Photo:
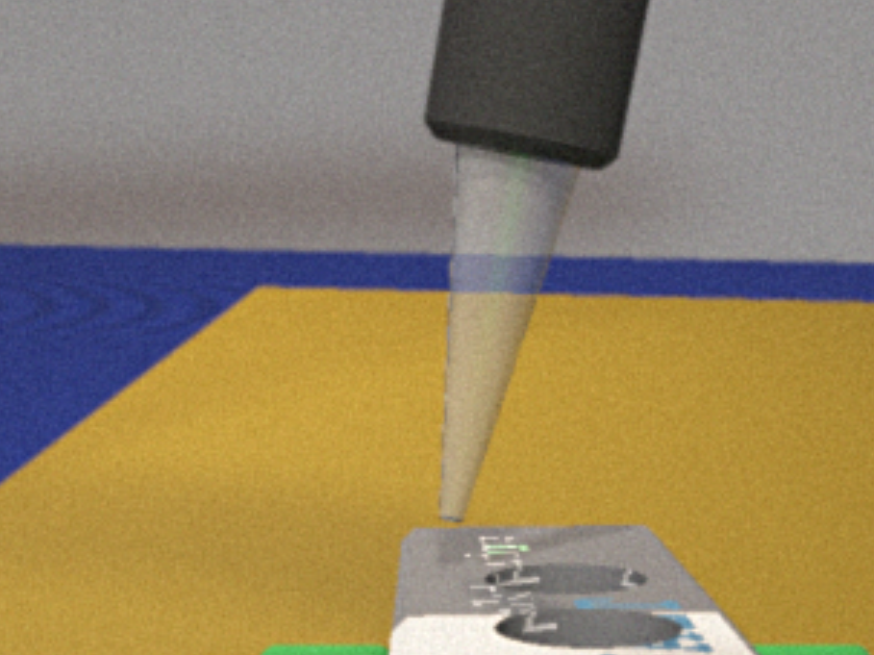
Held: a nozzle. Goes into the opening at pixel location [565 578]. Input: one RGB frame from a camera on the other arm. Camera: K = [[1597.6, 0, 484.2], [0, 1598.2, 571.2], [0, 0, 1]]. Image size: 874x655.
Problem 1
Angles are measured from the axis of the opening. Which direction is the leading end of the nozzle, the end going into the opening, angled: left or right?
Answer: left
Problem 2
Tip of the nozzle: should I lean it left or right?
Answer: Right.
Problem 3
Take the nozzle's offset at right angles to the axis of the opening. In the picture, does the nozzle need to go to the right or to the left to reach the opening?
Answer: It needs to go to the right.
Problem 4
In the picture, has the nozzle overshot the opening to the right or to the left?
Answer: It has overshot to the left.
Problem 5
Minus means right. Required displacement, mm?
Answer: -8.3 mm
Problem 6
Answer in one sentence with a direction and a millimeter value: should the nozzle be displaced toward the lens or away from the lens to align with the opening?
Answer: It should be displaced 2.5 mm toward the lens.
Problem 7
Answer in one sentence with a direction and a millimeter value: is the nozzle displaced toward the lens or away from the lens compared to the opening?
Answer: It is displaced 2.5 mm away from the lens.
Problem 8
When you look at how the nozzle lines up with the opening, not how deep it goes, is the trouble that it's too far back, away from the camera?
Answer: Yes
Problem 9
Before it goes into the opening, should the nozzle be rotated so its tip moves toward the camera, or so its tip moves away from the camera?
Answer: It should be rotated so its tip moves toward the camera.
